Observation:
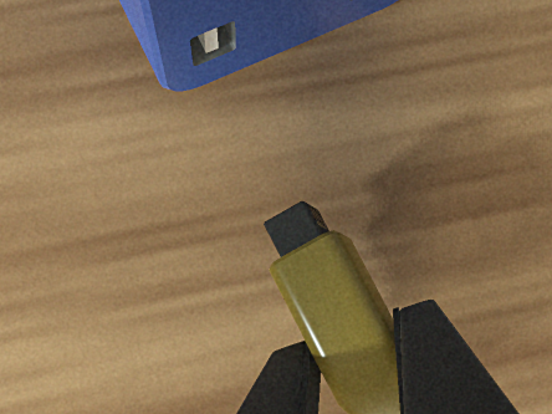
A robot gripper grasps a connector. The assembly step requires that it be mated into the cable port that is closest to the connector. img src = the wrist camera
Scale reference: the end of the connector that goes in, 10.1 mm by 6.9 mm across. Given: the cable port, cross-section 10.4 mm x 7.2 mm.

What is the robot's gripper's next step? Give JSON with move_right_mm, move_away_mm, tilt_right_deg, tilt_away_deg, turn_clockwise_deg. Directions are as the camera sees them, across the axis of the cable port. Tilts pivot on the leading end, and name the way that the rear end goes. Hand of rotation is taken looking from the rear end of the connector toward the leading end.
{"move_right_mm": 1.0, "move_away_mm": -1.1, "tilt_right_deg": -1, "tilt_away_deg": 2, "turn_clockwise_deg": 18}

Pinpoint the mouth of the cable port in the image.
(213, 44)

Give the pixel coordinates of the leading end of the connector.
(291, 215)

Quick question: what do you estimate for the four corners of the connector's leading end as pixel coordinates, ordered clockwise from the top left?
(261, 222), (302, 199), (318, 208), (280, 230)

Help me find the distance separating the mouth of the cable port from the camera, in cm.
14.8 cm

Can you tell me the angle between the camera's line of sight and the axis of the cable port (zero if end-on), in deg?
68

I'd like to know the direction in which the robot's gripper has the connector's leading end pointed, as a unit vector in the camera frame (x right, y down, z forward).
[-0.46, -0.88, 0.11]

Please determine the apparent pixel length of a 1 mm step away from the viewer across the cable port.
2.6

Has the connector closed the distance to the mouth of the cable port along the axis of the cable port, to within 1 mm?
no

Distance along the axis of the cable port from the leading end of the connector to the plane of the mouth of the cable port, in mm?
28.3 mm

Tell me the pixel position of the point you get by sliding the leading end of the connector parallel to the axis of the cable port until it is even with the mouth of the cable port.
(209, 49)
